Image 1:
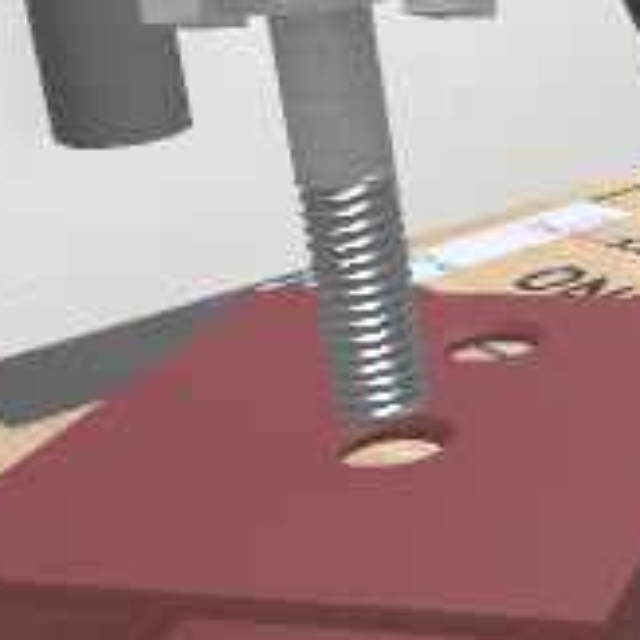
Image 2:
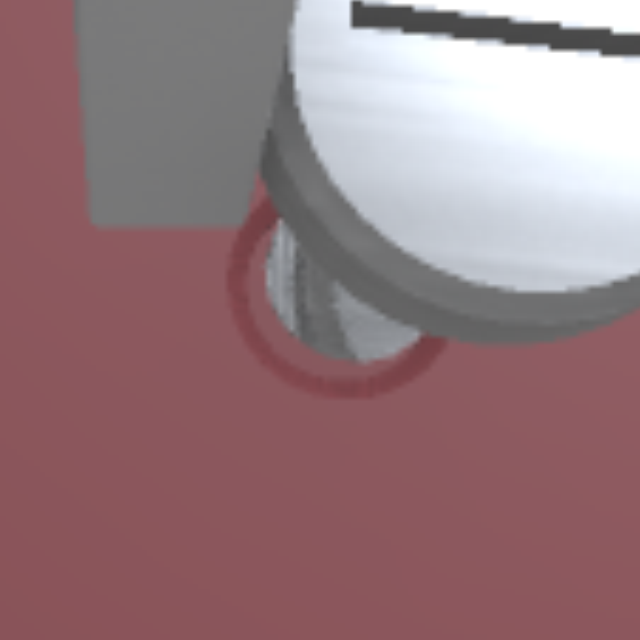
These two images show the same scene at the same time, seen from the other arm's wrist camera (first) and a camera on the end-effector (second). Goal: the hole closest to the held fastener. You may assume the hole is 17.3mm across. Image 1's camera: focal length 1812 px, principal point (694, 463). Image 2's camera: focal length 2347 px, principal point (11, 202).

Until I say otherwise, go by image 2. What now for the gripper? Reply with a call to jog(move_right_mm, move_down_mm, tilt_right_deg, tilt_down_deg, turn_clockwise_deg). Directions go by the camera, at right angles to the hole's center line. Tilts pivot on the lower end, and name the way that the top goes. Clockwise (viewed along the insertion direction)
jog(0.2, -0.2, 1, 0, 0)

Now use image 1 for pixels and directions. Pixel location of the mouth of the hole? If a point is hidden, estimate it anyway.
(390, 439)

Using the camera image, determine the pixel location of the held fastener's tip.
(383, 406)

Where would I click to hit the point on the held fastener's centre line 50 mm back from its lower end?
(334, 103)

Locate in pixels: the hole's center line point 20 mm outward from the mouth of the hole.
(373, 324)

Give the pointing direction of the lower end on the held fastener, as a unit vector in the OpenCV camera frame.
[0.08, 0.91, 0.41]

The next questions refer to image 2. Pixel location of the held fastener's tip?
(351, 275)

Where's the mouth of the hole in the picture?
(344, 283)

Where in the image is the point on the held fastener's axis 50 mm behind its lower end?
(450, 155)

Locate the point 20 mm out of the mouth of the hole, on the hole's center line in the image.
(380, 245)

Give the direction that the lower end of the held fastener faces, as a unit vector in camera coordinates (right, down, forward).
[0.01, 0.19, 0.98]

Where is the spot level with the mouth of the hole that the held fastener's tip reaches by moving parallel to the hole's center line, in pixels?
(342, 285)

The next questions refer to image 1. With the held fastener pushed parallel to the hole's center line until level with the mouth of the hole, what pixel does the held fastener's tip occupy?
(388, 439)
